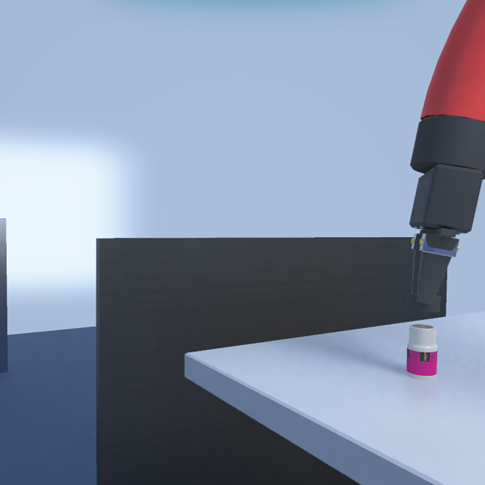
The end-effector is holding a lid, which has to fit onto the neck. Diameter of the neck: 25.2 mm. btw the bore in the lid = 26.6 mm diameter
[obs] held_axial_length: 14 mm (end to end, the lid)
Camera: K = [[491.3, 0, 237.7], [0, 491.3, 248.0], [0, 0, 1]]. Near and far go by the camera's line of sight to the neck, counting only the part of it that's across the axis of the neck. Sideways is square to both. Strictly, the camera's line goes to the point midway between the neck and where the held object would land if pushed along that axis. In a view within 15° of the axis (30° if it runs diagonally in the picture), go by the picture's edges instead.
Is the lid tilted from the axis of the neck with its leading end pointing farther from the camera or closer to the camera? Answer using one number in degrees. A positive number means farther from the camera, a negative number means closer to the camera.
-2

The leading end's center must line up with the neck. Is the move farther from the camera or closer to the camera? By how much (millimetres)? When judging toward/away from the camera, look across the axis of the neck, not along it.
Hard to tell from this view: probably between 9.0 mm closer and 14.0 mm farther. I'd look again from closer, or from another side.
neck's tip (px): (422, 326)
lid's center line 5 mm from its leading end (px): (423, 304)
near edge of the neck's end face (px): (422, 328)
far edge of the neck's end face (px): (422, 324)
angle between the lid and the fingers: 7°
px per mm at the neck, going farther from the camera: 0.2
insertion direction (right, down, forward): [-0.01, 1.00, 0.04]
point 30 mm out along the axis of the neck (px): (423, 296)
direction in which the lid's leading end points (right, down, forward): [-0.07, 1.00, 0.04]
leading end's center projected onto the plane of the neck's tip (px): (422, 326)
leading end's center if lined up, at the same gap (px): (423, 309)
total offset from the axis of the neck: 0.4 mm
